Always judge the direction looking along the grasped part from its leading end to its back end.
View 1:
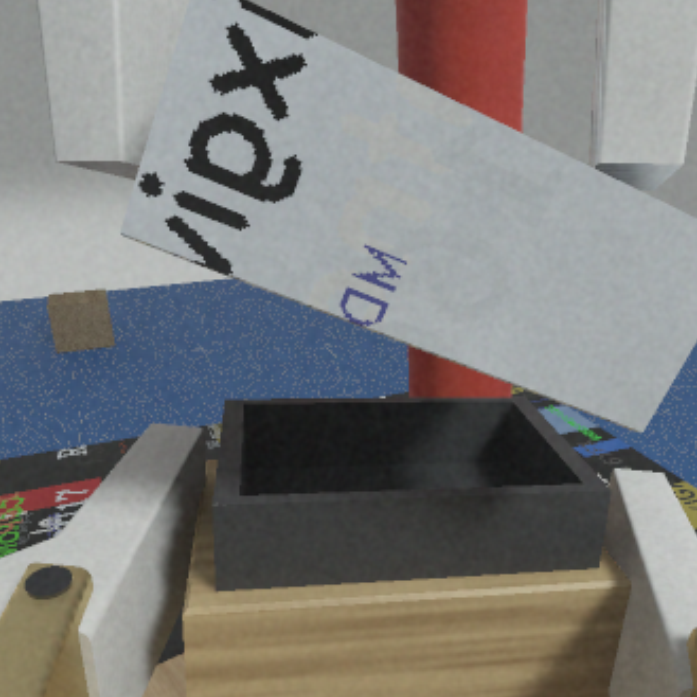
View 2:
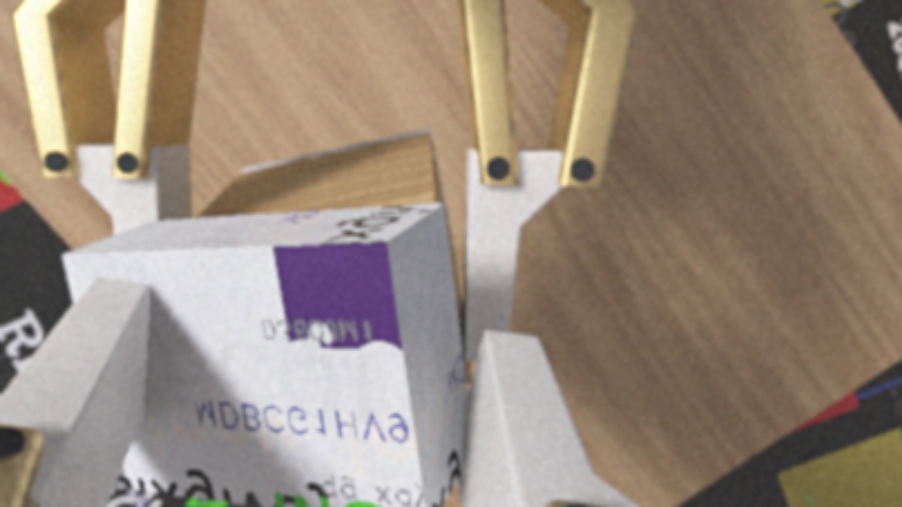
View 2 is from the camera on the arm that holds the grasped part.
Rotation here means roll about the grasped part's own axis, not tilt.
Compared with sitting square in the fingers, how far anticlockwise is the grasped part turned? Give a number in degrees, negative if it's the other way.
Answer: -18

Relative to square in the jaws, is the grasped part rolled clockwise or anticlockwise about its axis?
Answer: clockwise
